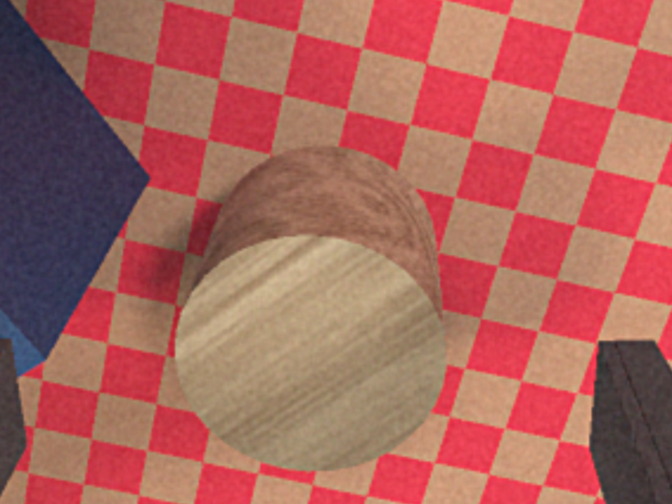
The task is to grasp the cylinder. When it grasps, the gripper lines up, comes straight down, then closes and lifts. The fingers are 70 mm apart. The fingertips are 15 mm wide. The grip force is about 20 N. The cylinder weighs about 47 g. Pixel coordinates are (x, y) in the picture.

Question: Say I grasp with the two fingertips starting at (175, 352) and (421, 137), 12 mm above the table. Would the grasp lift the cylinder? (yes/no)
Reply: yes
